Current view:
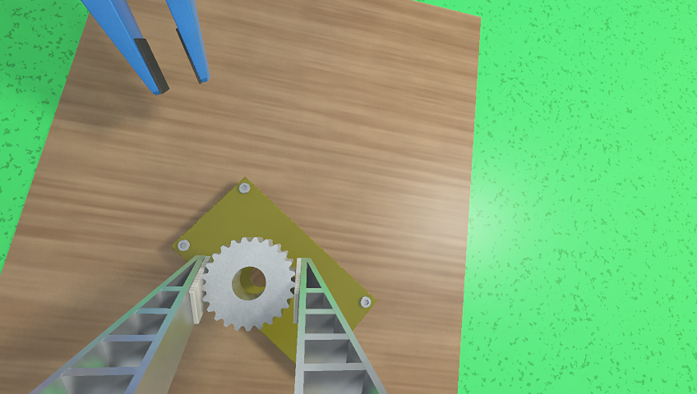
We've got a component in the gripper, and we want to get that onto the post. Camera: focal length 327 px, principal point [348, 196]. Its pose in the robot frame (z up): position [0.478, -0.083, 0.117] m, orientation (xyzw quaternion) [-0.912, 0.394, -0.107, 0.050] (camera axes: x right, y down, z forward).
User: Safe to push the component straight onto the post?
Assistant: No. Swing the component's tail end 3 deg up in the image, pivoting on its leading end. Then guide it straight on.
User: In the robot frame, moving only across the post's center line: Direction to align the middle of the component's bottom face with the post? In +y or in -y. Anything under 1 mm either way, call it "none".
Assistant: none
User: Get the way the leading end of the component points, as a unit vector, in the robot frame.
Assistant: [0.07, 0.02, -1.00]
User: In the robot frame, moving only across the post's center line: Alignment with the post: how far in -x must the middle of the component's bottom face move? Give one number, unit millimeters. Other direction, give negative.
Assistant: 0
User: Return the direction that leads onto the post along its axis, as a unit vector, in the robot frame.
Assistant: [0.00, 0.00, -1.00]
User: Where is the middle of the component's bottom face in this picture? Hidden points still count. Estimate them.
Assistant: [255, 278]
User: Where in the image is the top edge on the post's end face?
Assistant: [261, 267]
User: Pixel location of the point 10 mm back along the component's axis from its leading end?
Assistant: [251, 281]
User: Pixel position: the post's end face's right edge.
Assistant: [269, 275]
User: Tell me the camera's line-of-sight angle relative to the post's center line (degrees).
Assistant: 7
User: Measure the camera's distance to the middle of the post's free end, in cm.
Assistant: 18.1 cm
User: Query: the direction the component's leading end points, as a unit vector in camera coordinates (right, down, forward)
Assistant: [-0.12, 0.12, 0.99]
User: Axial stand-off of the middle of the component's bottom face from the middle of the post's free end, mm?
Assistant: Hard to tell when looking along the axis: probably 6 to 25 mm. A side view would settle it.
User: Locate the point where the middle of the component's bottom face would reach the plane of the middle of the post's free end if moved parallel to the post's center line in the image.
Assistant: [260, 275]
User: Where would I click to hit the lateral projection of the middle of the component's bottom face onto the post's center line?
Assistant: [255, 278]
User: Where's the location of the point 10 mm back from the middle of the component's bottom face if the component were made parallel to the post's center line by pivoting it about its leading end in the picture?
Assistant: [252, 279]
